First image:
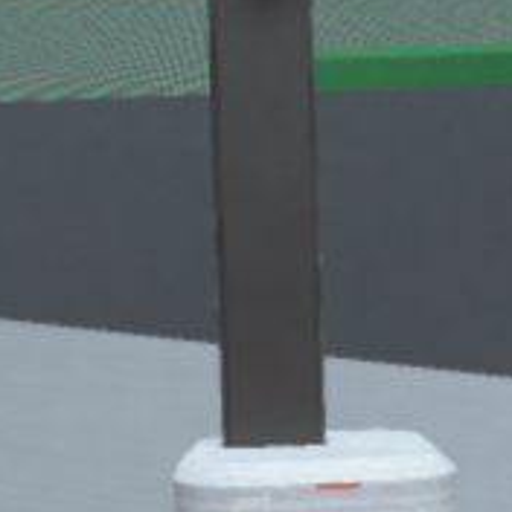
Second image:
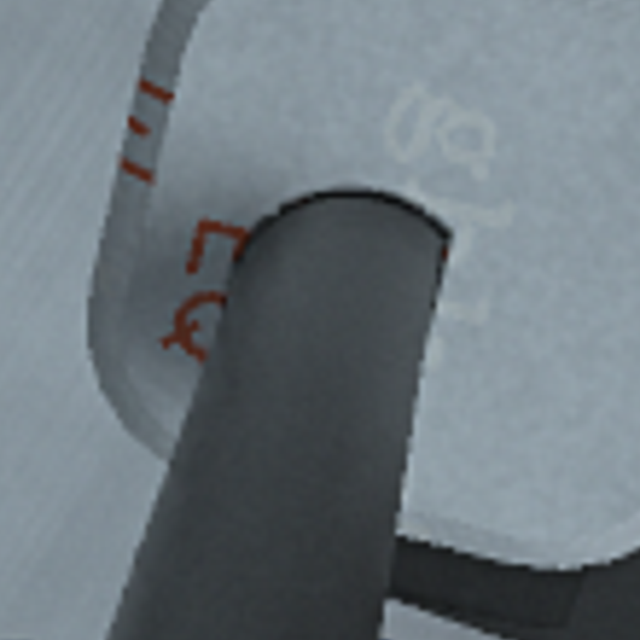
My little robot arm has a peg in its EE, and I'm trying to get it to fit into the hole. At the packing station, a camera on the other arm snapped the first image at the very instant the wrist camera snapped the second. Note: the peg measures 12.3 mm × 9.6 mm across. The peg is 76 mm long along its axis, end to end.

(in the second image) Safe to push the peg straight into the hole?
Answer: Yes. It's lined up and straight, so push it straight in.
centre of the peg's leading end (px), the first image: x=274, y=442
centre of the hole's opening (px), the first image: x=275, y=443
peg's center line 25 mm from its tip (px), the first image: x=267, y=230
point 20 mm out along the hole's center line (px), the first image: x=270, y=274
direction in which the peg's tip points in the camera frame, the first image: [0.03, 1.00, 0.07]
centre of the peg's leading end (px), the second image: x=350, y=315
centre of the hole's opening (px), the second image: x=352, y=311
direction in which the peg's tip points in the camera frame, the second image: [0.16, -0.16, 0.97]
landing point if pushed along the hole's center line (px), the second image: x=350, y=314
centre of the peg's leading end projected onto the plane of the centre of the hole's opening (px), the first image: x=274, y=443
